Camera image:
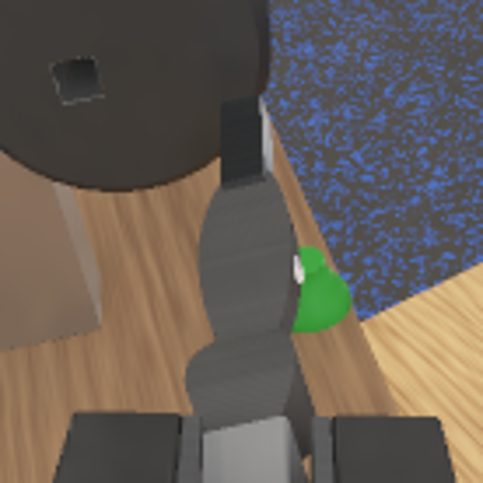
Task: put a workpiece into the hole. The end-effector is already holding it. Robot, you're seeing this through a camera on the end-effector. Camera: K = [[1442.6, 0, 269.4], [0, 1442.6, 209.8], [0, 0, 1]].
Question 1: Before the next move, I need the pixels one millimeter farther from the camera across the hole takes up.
7.3

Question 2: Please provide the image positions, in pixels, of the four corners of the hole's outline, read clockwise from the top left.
(50, 65), (92, 56), (104, 94), (63, 103)

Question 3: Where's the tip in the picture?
(246, 114)

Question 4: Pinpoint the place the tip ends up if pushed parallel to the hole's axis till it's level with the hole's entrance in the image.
(246, 94)

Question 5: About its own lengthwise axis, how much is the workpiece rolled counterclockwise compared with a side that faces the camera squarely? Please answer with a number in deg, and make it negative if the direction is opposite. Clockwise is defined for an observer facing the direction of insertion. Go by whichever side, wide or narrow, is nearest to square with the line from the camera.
14

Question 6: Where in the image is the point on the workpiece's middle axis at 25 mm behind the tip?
(248, 229)

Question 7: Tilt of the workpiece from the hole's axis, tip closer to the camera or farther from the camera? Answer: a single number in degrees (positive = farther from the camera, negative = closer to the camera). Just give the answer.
-3

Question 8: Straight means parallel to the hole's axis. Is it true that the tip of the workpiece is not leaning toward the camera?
No

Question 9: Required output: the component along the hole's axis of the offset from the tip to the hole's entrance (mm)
6

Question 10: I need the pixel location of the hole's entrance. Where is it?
(77, 80)
